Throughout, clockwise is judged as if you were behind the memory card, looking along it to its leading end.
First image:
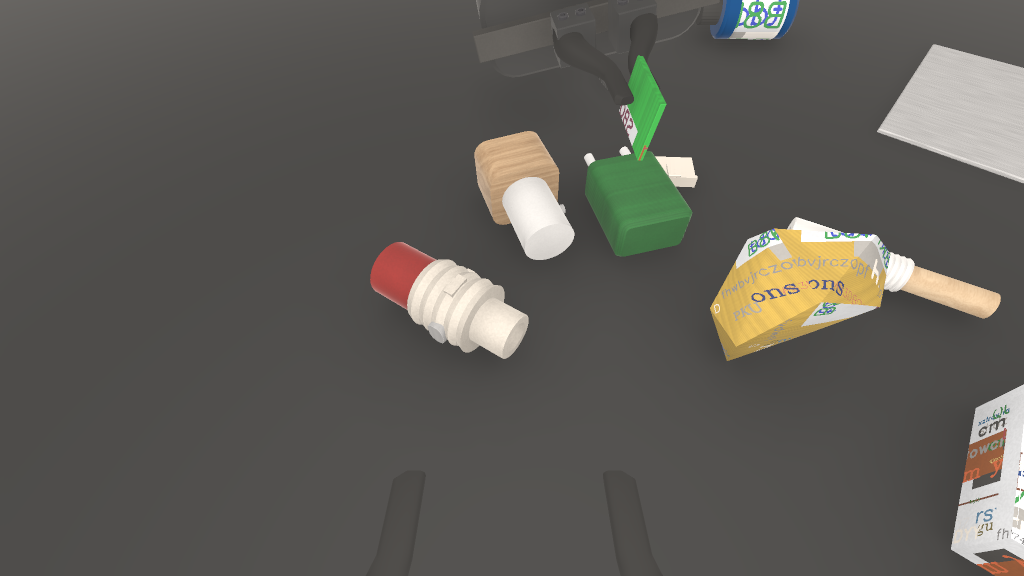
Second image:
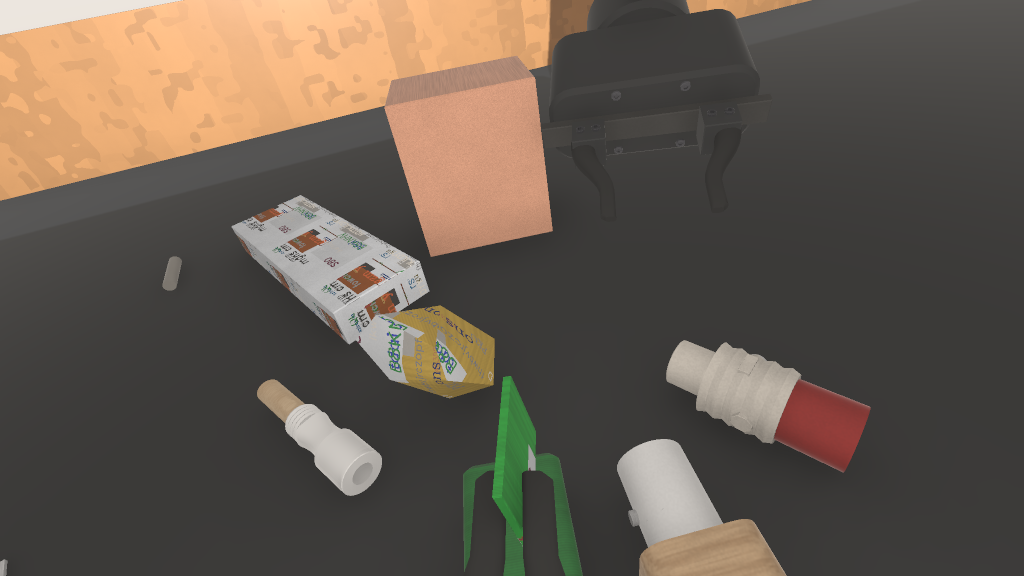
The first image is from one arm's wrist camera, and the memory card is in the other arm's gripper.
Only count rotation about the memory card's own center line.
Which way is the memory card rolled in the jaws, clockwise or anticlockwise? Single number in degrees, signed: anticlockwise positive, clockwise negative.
17
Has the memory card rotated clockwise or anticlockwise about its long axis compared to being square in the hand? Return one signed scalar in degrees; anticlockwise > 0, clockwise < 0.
17
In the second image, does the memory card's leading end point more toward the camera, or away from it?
away
